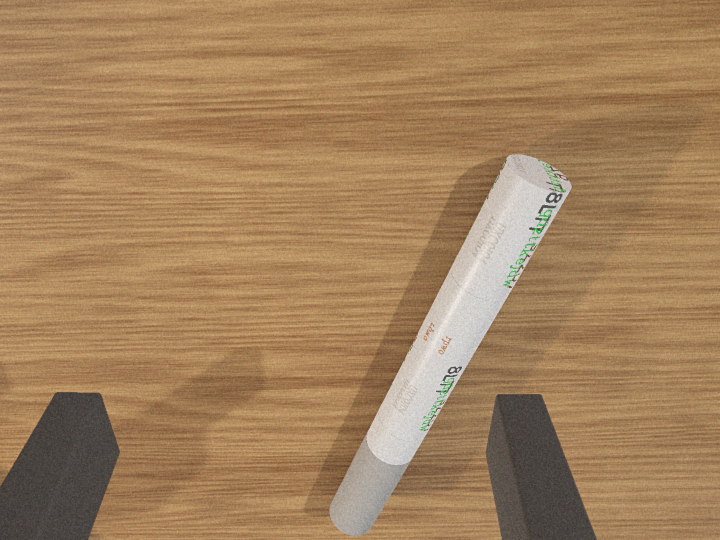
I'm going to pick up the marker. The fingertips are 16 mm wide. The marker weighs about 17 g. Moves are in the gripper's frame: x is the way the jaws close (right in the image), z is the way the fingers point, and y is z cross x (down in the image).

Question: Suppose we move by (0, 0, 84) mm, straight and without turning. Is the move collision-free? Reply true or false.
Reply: false
